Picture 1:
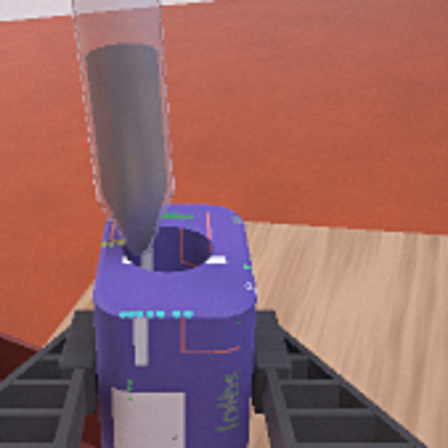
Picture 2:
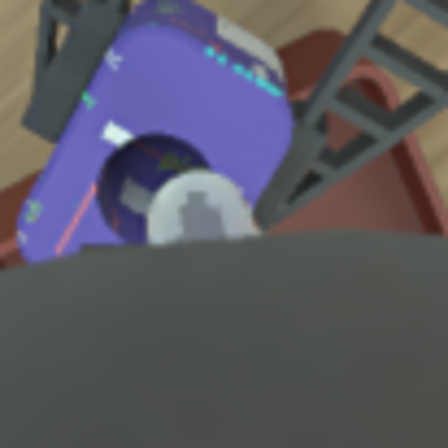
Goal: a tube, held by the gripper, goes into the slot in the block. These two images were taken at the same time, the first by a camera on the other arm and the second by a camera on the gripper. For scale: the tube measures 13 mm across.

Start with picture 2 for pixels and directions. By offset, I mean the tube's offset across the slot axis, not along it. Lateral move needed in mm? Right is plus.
-5.2 mm
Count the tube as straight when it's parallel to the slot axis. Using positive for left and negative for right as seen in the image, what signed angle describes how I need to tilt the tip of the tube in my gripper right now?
-4°
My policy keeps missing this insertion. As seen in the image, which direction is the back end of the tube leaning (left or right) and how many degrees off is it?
Right, 4 degrees
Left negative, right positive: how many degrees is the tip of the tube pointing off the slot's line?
-4°
